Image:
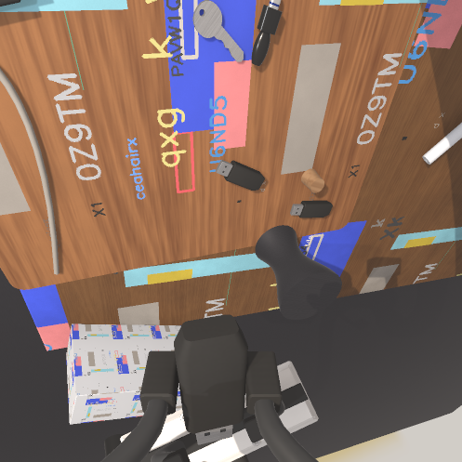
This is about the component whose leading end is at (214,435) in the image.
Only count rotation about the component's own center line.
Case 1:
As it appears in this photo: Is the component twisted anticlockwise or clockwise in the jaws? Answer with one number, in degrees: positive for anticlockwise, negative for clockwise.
13.7
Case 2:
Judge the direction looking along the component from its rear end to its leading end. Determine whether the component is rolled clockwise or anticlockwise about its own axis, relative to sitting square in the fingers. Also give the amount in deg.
anticlockwise, 13.7 deg
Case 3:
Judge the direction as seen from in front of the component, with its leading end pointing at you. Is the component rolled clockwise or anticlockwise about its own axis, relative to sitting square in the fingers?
clockwise
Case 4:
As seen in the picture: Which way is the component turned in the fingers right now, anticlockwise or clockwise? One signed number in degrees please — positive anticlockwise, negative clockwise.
13.7
